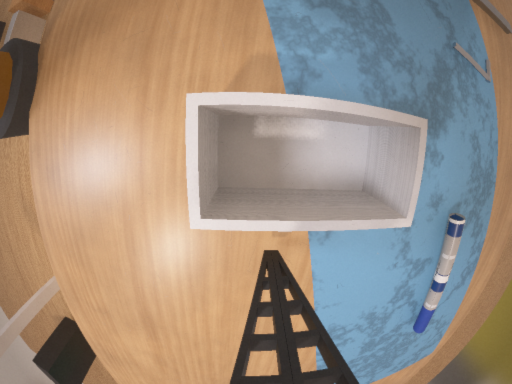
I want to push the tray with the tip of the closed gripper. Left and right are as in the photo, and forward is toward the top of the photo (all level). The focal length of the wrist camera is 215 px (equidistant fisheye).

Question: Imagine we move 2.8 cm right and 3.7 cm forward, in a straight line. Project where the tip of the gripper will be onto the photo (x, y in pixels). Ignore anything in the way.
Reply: (326, 188)

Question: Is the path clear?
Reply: No.
